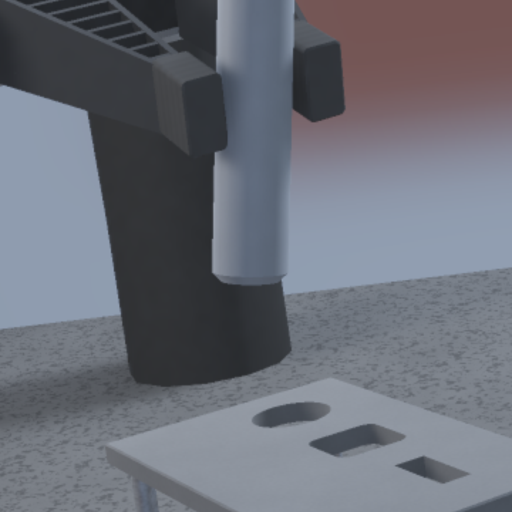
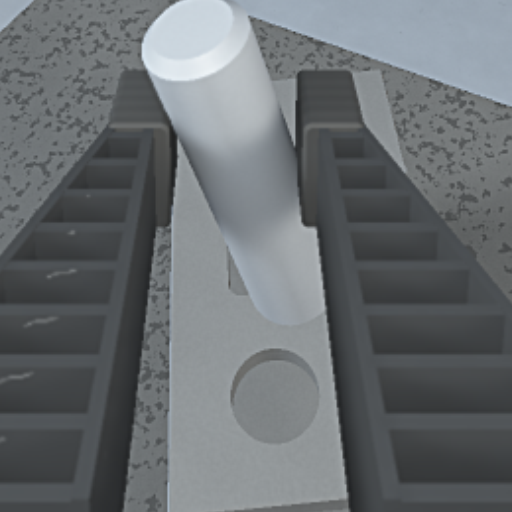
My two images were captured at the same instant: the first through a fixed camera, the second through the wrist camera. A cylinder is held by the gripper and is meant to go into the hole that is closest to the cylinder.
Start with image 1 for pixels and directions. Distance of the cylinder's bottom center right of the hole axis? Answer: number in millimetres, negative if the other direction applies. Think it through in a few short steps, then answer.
Bottom at [250, 280], hole at [291, 414]
Gap along the axis ≈ 32.9 mm
Pushed straight in, it lands at [270, 424]
Its miss has a component of 22.4 px left
Scale that way ≈ 4.49 px/mm
Offset = 22.4 / 4.49 = 5.0 mm
So: -5.0

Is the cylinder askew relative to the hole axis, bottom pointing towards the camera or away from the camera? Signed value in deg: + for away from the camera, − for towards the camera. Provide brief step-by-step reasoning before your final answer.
If it were straight, the cylinder would be seen about 78° from end-on
It's seen about 82° from end-on
Its rear end leans 82 - 78 = 4° away from the camera, so its bottom points towards the camera
So: -4

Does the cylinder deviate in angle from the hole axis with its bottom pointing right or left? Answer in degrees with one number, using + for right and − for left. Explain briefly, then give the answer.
Bottom at [250, 280]
50 mm back along its center line: [254, 54]
If it were straight, that would be at [219, 57]
The difference has a component of 35.3 px right
At about 4.61 px/mm, that's 35.3 / 4.61 = 7.7 mm
Its rear end leans asin(7.7 / 50) = 9° that way, so its bottom points left
So: -9

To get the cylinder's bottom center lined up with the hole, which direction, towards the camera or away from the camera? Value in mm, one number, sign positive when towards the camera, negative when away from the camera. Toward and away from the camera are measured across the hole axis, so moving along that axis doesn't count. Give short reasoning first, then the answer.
Image 1: bottom at [250, 280], hole at [291, 414]
Image 2: bottom at [296, 285], hole at [274, 394]
Let g be the gap along the axis, d the offset away from image 1's camera, and s the offset to the right in image 1
s ≈ -5.0 mm
In image 1 it looks 30.2 mm out along the axis: 0.96 g + 0.28 d = 30.2
In image 2 it looks 16.1 mm out along the axis: 0.44 g - 0.78 d + 0.44 s = 16.1
Solving: g = 32.9 mm, d = -4.9 mm
So: -4.9
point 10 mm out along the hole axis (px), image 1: [285, 371]
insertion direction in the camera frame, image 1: [0.12, 0.99, 0.12]
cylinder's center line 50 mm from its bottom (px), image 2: [223, 106]
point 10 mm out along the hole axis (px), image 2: [271, 368]
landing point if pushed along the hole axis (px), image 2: [306, 378]

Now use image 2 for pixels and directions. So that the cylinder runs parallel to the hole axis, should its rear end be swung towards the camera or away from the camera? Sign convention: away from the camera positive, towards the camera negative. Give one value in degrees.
-1

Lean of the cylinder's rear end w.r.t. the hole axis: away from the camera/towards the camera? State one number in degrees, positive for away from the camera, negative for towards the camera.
1
